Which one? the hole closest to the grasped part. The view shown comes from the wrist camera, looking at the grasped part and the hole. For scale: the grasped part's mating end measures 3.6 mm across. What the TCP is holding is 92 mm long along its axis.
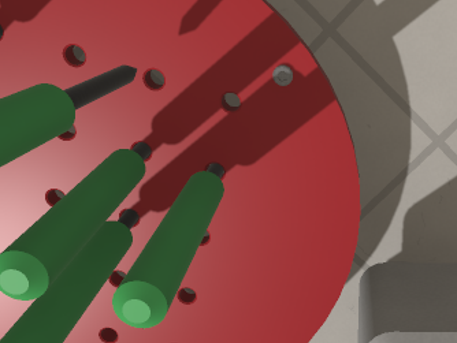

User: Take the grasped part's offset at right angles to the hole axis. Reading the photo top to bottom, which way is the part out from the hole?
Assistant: Toward the top
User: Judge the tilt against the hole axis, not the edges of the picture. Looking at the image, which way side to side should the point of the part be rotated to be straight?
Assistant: Left
